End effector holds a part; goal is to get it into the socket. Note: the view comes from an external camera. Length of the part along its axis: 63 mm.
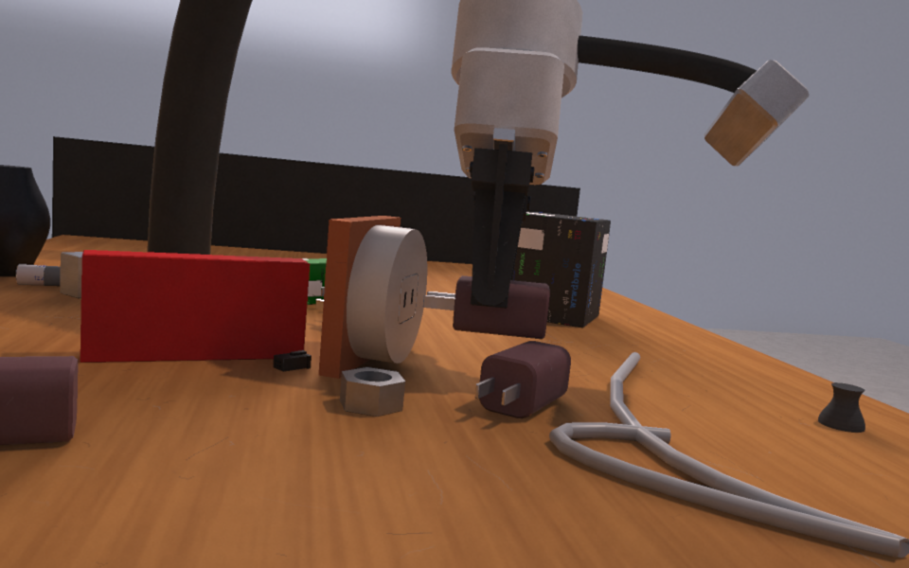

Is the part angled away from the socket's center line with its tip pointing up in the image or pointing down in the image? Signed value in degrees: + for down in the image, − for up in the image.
2
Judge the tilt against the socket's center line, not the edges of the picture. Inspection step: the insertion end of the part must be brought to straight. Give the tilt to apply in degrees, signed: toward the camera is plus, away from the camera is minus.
-8°
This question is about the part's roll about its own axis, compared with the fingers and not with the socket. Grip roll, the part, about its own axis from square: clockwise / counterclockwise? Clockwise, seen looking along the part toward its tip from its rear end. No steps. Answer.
counterclockwise
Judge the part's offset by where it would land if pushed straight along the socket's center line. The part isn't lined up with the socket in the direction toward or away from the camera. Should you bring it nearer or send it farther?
Farther
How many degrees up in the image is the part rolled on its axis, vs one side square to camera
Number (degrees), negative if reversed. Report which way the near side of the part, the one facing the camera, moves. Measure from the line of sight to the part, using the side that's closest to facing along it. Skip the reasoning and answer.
-10
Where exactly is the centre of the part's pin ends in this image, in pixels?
(425, 299)
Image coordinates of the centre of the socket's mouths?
(408, 298)
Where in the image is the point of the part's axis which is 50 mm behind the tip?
(521, 308)
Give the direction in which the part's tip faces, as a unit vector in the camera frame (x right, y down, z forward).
[-0.99, -0.10, 0.08]
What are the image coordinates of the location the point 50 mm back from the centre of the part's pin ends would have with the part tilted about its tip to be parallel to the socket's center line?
(520, 312)
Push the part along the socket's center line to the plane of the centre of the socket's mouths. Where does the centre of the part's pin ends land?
(403, 296)
